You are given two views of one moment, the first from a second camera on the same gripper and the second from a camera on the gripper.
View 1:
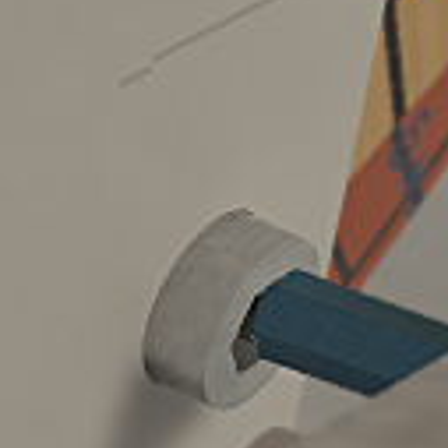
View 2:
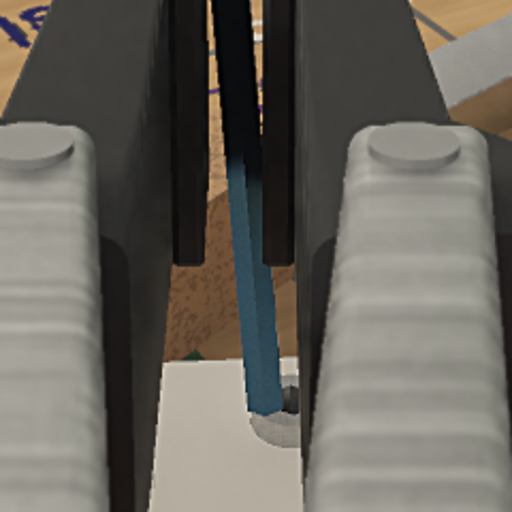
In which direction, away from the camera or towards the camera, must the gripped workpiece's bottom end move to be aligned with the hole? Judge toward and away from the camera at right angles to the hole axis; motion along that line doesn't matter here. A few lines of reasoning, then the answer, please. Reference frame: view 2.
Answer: View 2: tip at (265, 405), hole at (292, 399)
View 1: tip at (272, 311), hole at (263, 324)
Let g be the gap along the axis, d the offset away from view 2's camera, and s the offset to the right in view 2
s ≈ -2.2 mm
In view 2 it looks -0.5 mm out along the axis: 0.78 g + 0.62 d + 0.01 s = -0.5
In view 1 it looks -0.6 mm across the axis (down is positive): -0.52 d + 0.85 s = -0.6
Solving: g = 1.3 mm, d = -2.4 mm
Answer: away

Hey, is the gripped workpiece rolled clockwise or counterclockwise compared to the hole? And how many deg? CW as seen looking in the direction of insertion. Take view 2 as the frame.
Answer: clockwise, 4 degrees

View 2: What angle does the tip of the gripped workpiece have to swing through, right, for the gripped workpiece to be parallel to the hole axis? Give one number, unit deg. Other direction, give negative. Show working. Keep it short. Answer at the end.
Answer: Tip at (265, 405)
30 mm back along its center line: (238, 85)
If it were straight, that would be at (269, 91)
The difference has a component of 31.7 px left
At about 13.14 px/mm, that's 31.7 / 13.14 = 2.4 mm
Its back end leans asin(2.4 / 30) = 5° that way, so its tip points right
Answer: -5

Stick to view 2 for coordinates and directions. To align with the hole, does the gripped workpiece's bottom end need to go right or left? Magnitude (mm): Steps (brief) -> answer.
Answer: Tip at (265, 405), hole at (292, 399)
Gap along the axis ≈ 1.4 mm
Pushed straight in, it lands at (265, 419)
Its miss has a component of 26.5 px left
Scale that way ≈ 11.91 px/mm
Offset = 26.5 / 11.91 = 2.2 mm
Answer: right, 2.2 mm

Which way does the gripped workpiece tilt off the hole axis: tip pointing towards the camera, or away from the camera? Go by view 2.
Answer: towards
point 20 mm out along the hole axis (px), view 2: (296, 199)
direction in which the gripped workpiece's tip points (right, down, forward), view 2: [0.07, 0.90, 0.42]
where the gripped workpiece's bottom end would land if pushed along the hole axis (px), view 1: (235, 294)
